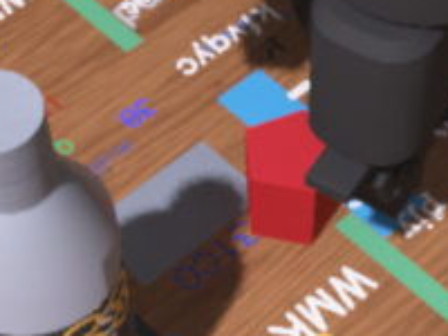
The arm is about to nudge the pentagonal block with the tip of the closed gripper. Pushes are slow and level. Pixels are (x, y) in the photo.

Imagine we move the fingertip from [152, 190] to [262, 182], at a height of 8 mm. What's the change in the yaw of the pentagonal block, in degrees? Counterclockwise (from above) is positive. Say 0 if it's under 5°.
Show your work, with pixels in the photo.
In the photo, it goes mostly right.
The center of mass is at [291, 179]. Projected to the push's height, it's at [291, 194].
The push's line passes above the center of mass.
Pushing right, above the center of mass, turns it clockwise.
Answer: -36
